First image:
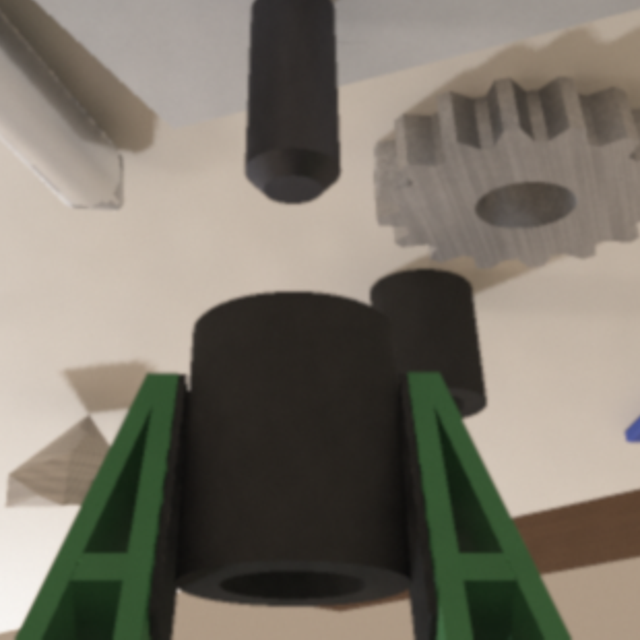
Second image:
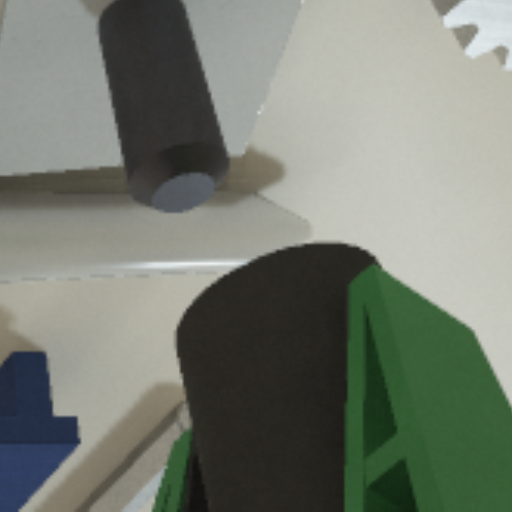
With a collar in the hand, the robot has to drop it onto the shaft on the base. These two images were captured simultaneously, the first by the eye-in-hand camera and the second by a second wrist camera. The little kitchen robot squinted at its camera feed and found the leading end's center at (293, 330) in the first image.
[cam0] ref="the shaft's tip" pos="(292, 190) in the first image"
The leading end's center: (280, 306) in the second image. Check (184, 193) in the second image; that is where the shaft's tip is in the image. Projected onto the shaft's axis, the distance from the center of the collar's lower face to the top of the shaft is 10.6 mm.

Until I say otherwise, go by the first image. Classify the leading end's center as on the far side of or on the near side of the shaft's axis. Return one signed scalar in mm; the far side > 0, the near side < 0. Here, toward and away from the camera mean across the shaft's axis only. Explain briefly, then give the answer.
The first image: leading end at (293, 330), shaft at (292, 190)
The second image: leading end at (280, 306), shaft at (184, 193)
Let g be the gap along the axis, d the offset away from the first image's camera, and s the offset to the right in the first image
s ≈ 0.0 mm
In the first image it looks 13.5 mm out along the axis: 0.89 g + 0.45 d = 13.5
In the second image it looks 6.2 mm across the axis (right is positive): 0.69 d + 0.72 s = 6.2
Solving: g = 10.6 mm, d = 9.0 mm
Final answer: 9.0
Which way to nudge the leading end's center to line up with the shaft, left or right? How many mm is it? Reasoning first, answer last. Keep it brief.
Leading end at (293, 330), shaft at (292, 190)
Gap along the axis ≈ 10.6 mm
Pushed straight on, it lands at (293, 229)
Its miss has a component of 0.3 px right
Scale that way ≈ 9.28 px/mm
Offset = 0.3 / 9.28 = 0.0 mm
Final answer: 0.0 mm
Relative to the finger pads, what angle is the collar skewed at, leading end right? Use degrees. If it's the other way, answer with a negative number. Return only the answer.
0
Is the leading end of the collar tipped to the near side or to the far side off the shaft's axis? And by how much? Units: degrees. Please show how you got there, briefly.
If it were straight, the collar would be seen about 70° from end-on
It's seen about 70° from end-on
Its rear end leans 70 - 70 = 0°
Final answer: 0 degrees
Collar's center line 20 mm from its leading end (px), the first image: (293, 569)
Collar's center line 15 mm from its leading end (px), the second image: (330, 475)
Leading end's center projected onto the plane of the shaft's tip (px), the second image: (251, 209)
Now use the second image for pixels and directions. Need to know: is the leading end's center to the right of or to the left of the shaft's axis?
Right
